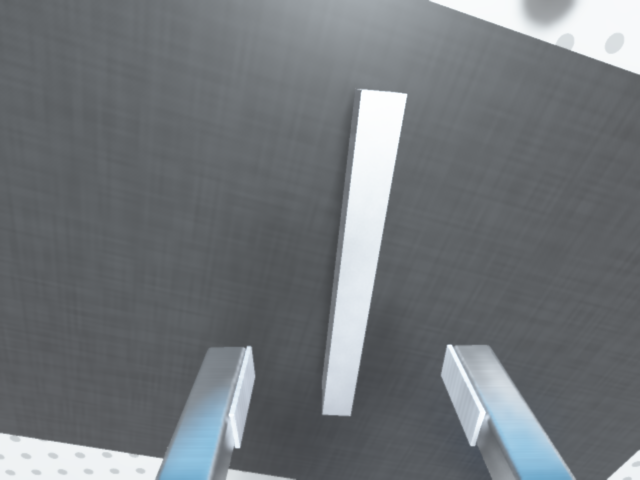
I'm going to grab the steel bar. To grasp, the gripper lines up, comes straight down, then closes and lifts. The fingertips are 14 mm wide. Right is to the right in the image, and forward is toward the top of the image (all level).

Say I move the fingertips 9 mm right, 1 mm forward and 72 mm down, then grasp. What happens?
It's held firmly, and lifts cleanly.

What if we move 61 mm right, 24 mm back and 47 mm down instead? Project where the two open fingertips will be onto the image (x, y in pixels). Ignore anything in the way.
[393, 325] and [524, 324]

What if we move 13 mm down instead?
[259, 335] and [432, 333]

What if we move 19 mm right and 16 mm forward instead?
[305, 324] and [507, 322]

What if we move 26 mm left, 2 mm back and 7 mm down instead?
[186, 352] and [366, 350]
